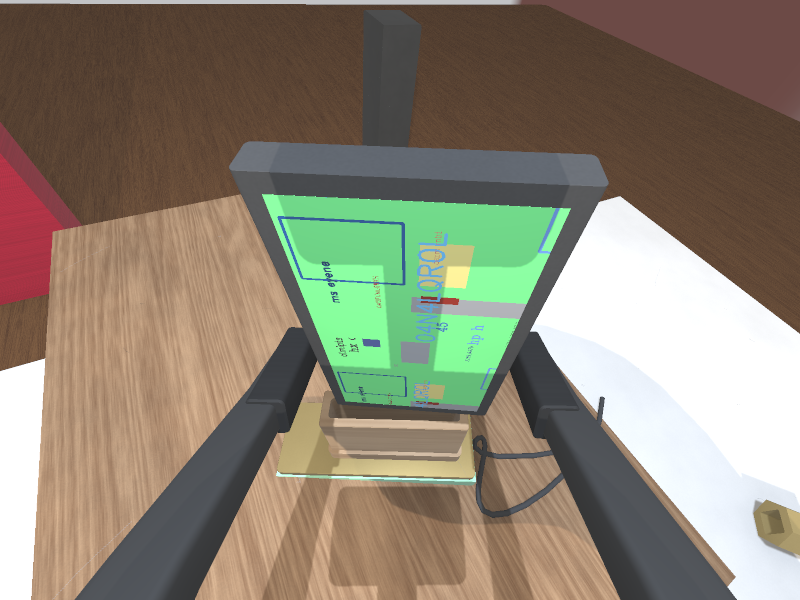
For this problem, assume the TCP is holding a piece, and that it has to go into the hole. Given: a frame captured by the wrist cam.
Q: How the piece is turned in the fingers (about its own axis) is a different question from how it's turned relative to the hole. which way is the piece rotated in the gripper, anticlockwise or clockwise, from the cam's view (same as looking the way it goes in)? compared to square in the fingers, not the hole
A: clockwise
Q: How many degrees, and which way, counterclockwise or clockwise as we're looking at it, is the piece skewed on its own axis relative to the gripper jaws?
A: 3 degrees clockwise
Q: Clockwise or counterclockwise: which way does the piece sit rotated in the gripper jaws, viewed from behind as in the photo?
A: Clockwise
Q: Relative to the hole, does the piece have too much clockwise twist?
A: Yes.
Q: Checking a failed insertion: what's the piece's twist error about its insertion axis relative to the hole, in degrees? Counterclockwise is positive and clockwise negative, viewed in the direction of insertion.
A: -3°
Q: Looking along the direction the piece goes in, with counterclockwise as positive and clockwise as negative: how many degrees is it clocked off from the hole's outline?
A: -3°
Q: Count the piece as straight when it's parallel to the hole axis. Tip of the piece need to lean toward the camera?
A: Yes
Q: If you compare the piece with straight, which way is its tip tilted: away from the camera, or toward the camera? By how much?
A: Away from the camera, 2 degrees
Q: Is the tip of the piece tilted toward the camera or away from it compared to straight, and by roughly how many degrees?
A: Away from the camera, 2°
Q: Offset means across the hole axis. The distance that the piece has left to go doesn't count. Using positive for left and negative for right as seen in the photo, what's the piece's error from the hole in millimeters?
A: -8.1 mm
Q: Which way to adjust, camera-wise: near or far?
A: Far.
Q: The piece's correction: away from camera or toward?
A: Away from the camera.
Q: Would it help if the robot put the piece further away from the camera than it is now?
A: Yes
